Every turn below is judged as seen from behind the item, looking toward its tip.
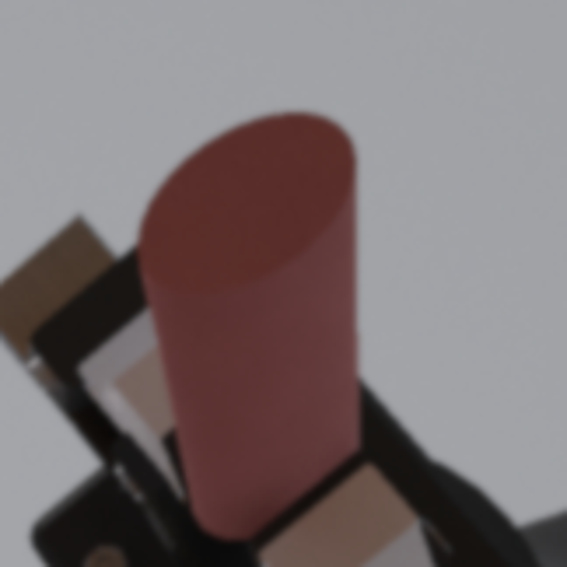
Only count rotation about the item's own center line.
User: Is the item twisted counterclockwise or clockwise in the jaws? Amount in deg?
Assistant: Counterclockwise, 5°
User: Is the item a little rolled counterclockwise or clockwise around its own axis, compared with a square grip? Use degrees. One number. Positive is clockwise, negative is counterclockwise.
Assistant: -5
